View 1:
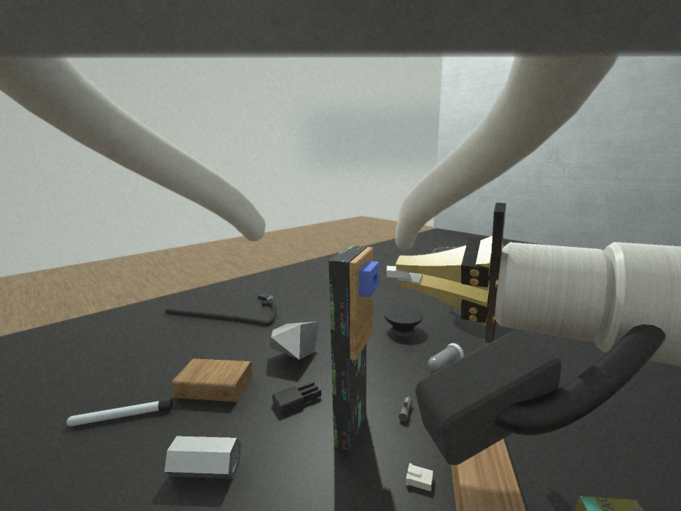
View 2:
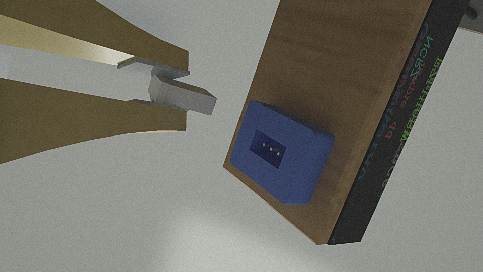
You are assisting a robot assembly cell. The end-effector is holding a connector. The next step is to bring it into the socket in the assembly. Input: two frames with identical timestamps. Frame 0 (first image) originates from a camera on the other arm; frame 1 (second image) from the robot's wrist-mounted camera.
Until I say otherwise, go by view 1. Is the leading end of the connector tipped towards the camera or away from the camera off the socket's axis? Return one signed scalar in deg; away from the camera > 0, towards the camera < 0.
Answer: -12

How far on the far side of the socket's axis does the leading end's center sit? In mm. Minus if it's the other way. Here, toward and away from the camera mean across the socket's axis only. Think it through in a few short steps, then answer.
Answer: View 1: leading end at (386, 271), socket at (374, 278)
View 2: leading end at (208, 101), socket at (266, 148)
Let g be the gap along the axis, d the offset away from view 1's camera, and s the offset downward in view 1
s ≈ -6.5 mm
In view 1 it looks 8.8 mm out along the axis: 0.97 g + 0.24 d = 8.8
In view 2 it looks -11.7 mm across the axis (down is positive): -0.6 d - 0.8 s = -11.7
Solving: g = 2.1 mm, d = 28.2 mm
Final answer: 28.2

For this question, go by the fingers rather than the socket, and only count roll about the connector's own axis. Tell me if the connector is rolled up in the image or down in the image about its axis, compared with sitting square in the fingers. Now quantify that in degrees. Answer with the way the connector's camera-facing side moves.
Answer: up, 24 degrees

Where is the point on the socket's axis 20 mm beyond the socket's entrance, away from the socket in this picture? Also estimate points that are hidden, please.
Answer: (402, 281)

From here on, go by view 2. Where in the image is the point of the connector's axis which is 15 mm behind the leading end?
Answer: (161, 88)

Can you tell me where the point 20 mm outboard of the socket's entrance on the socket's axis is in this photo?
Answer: (201, 139)

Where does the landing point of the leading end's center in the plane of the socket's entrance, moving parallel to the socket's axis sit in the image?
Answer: (214, 103)

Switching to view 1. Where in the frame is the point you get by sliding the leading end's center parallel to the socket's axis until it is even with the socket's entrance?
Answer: (384, 271)
